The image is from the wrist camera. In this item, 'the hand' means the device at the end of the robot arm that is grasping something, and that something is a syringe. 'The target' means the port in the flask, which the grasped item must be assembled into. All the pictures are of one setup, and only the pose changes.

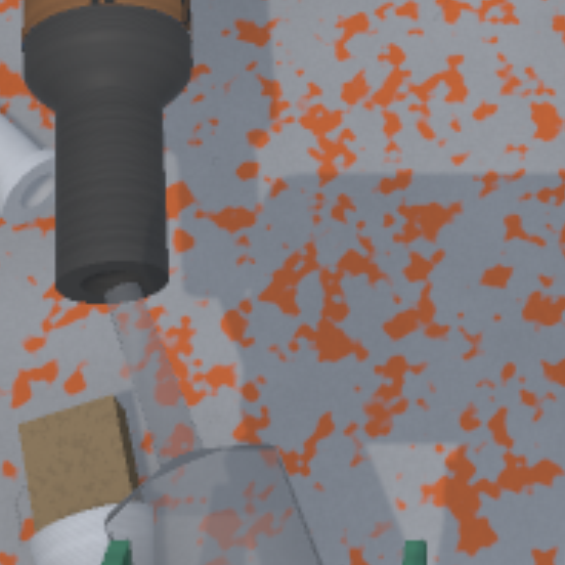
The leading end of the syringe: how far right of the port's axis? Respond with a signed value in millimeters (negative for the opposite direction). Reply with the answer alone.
0.9
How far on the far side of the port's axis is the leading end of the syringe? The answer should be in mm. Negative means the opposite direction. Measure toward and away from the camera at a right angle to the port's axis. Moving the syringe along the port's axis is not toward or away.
0.9
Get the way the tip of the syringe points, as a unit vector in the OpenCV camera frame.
[-0.44, -0.77, 0.46]

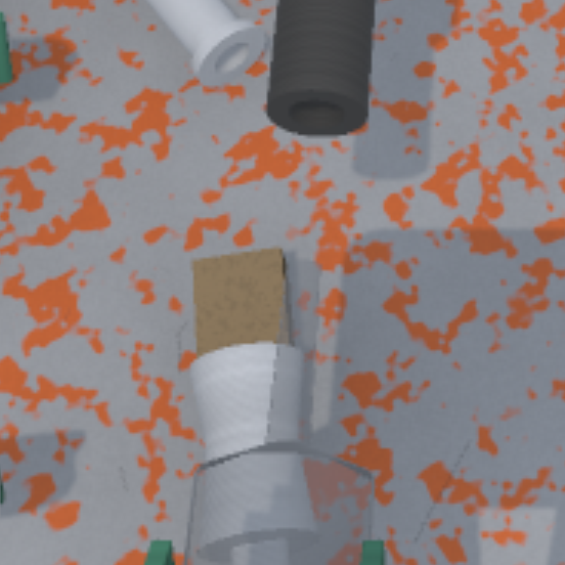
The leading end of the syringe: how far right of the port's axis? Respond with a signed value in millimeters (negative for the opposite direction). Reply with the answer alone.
0.0
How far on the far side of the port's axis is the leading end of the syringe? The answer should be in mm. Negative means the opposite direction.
0.0
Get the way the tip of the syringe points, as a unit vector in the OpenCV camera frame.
[0.00, -0.84, 0.55]

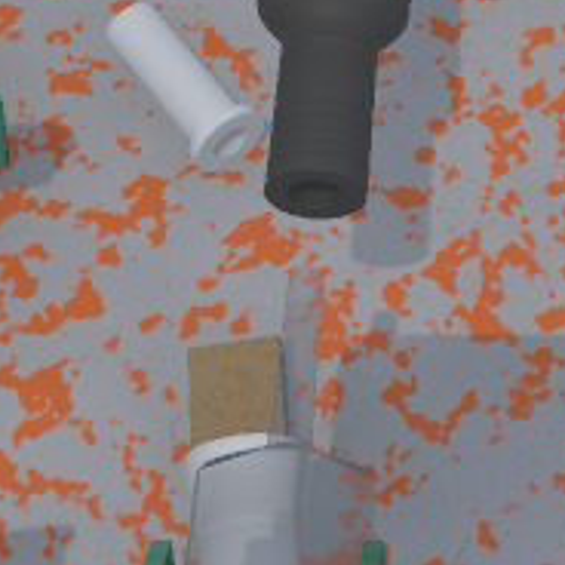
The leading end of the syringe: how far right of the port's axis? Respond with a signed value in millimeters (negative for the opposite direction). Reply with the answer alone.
-0.2
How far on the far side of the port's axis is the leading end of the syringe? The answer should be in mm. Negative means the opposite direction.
-0.3
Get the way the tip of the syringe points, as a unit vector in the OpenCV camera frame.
[0.00, -0.80, 0.60]

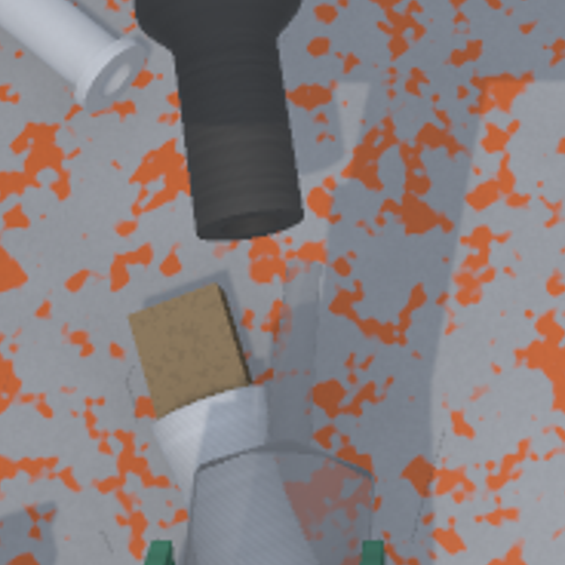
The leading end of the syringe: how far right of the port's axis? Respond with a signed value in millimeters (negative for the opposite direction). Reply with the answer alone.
4.8
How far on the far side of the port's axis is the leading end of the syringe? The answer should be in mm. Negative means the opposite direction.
1.2
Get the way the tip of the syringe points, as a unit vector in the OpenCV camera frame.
[0.00, -0.84, 0.55]

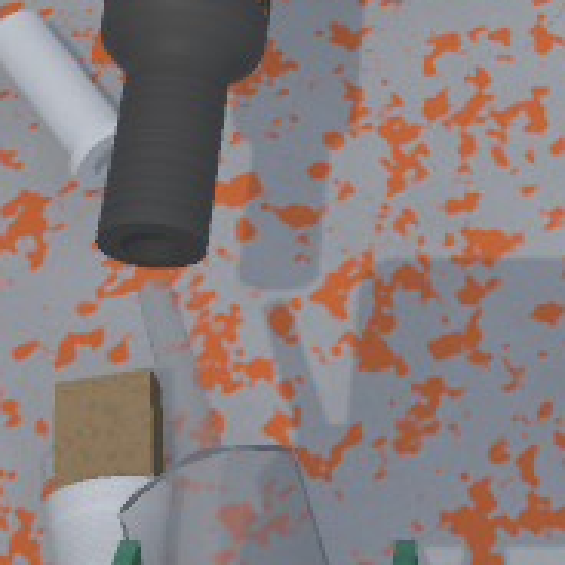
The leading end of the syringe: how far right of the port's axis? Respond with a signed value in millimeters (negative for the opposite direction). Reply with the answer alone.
0.8
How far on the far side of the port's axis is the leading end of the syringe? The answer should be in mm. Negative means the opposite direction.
3.3
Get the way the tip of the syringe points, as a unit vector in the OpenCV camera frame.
[-0.37, -0.78, 0.50]

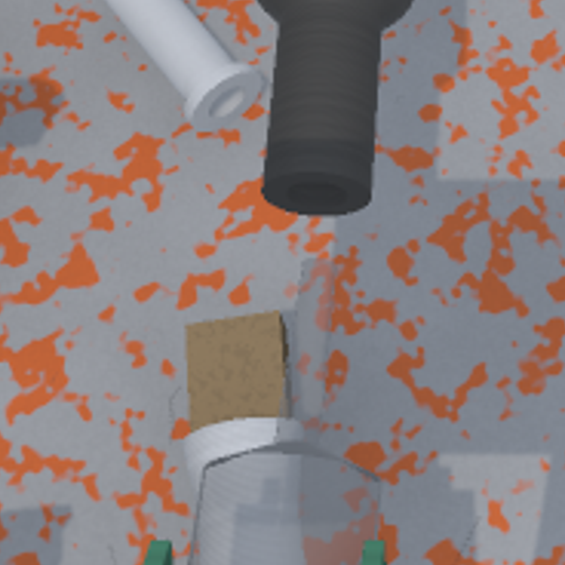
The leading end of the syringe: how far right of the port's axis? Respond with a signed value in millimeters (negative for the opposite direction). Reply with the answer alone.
0.9
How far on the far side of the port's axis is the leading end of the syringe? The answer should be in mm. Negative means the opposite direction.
6.2
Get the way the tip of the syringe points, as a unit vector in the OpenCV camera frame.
[0.04, -0.84, 0.54]

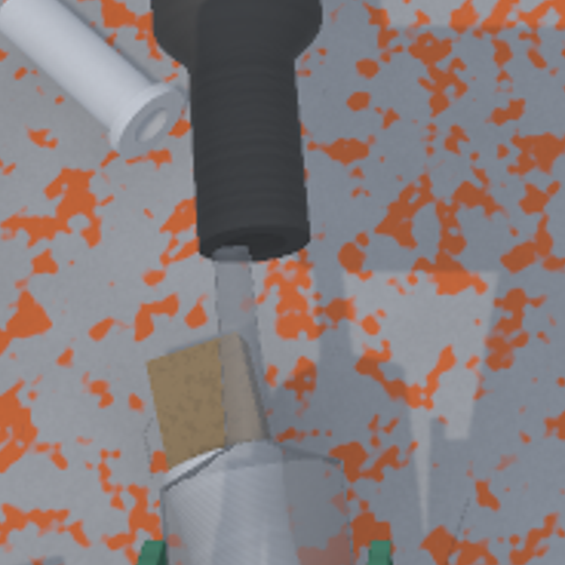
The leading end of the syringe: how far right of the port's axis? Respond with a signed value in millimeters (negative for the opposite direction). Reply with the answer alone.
-2.4
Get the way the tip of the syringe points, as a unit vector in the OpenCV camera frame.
[-0.17, -0.91, 0.37]

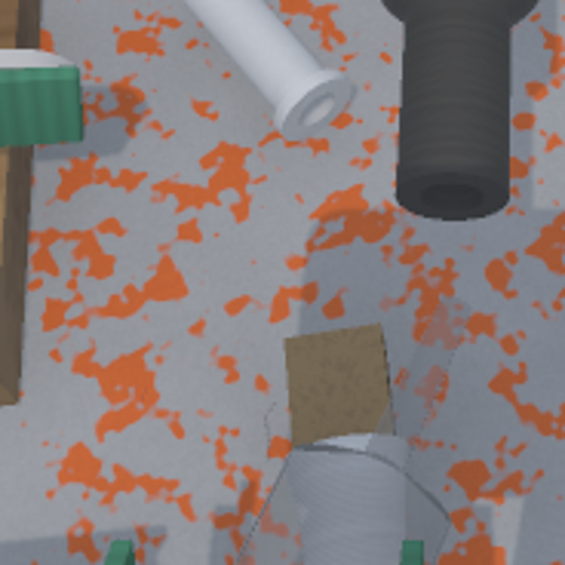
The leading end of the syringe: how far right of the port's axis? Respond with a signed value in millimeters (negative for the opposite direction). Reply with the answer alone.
0.8
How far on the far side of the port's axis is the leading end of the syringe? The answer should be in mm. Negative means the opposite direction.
17.4
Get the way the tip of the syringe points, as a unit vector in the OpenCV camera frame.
[0.36, -0.70, 0.62]
